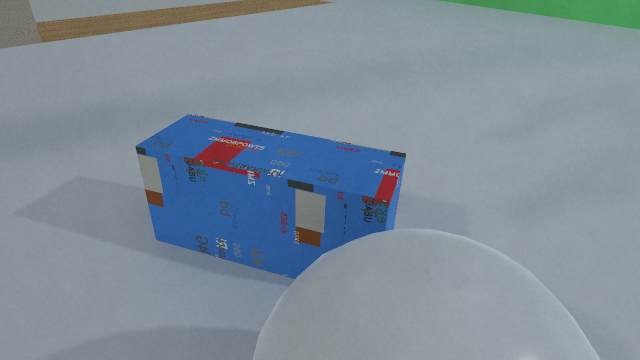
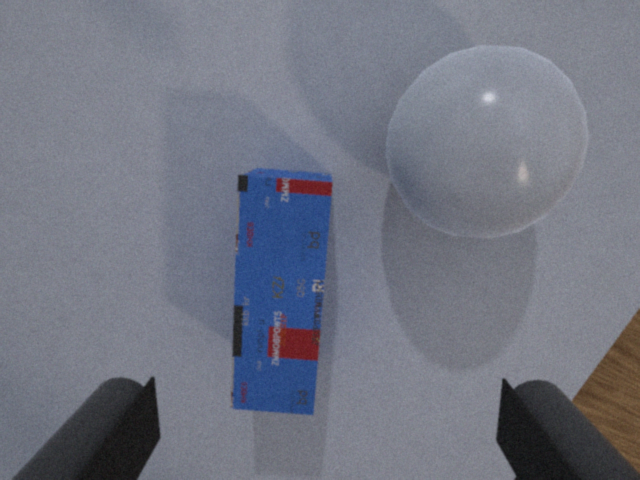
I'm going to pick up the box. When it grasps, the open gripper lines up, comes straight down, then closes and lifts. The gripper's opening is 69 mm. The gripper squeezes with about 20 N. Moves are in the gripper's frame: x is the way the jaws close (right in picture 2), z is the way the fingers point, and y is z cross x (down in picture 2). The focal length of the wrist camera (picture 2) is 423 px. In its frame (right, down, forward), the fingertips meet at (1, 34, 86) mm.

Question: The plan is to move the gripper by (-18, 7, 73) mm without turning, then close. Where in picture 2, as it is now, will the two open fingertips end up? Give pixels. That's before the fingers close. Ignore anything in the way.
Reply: (187, 305) and (371, 305)

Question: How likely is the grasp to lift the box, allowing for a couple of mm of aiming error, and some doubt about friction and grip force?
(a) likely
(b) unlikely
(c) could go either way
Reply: b

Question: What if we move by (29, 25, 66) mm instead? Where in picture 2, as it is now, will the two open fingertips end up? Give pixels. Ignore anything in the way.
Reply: (311, 359) and (500, 360)
